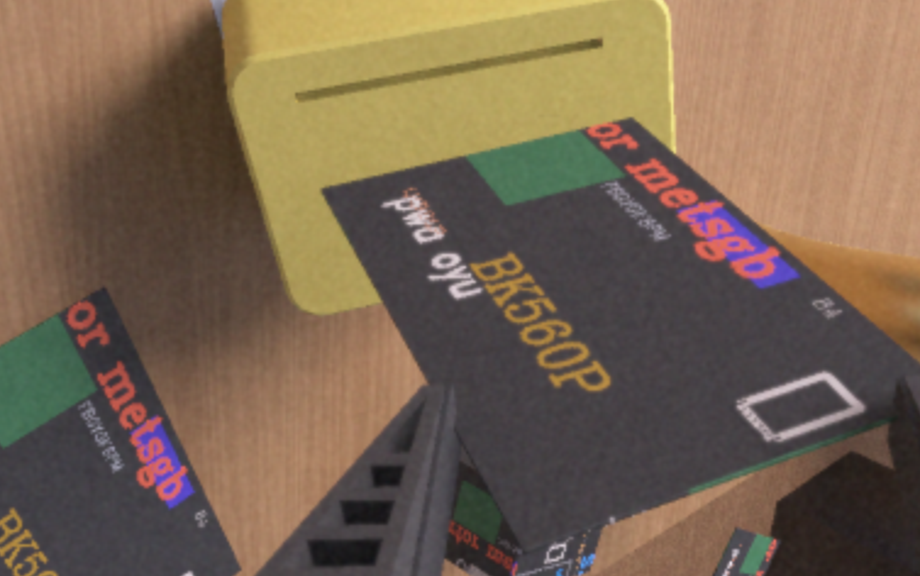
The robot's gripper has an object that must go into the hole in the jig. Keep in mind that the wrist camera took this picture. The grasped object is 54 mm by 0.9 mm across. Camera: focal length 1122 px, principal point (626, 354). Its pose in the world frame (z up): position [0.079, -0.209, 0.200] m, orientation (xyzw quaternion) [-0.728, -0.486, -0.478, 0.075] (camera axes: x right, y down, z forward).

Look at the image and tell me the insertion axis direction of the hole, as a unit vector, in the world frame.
[0.01, 0.54, -0.84]
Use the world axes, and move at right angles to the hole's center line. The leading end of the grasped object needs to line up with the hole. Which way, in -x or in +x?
-x
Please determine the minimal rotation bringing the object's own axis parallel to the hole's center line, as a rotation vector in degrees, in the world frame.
[8, 0, 0]
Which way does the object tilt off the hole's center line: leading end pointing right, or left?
Left
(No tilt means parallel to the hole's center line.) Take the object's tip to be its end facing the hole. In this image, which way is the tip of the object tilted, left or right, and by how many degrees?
Left, 8.2 degrees
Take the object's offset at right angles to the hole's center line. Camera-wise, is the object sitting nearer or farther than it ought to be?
farther
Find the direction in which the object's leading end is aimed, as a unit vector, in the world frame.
[0.01, 0.41, -0.91]
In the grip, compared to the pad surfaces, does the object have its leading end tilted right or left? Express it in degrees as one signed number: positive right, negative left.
-25.4
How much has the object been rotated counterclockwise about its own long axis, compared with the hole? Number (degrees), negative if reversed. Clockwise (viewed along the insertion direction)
-2.5
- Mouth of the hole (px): (453, 69)
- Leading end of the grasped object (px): (483, 152)
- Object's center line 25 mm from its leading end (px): (541, 220)
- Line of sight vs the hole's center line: 23.8°
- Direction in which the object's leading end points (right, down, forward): [-0.44, -0.53, 0.73]
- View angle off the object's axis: 30.9°
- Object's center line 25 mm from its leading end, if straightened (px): (518, 227)
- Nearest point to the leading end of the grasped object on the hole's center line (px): (479, 123)
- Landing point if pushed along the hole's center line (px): (458, 97)
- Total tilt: 8.4°
